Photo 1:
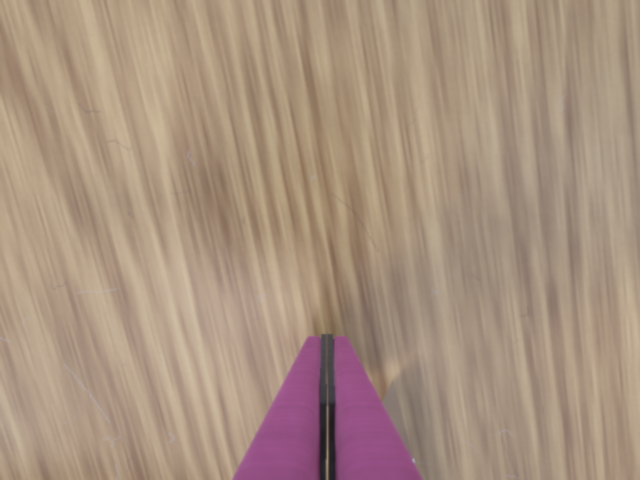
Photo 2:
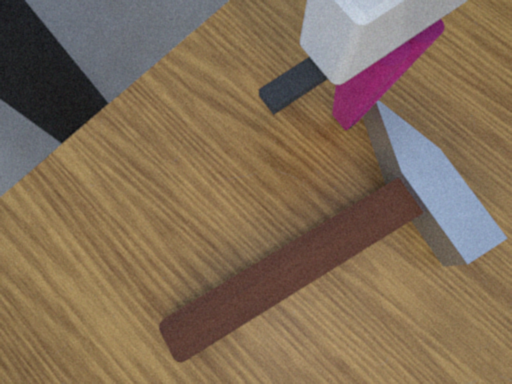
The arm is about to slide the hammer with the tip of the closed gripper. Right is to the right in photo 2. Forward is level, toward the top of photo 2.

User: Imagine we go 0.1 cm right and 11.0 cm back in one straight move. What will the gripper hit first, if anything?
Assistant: The hammer
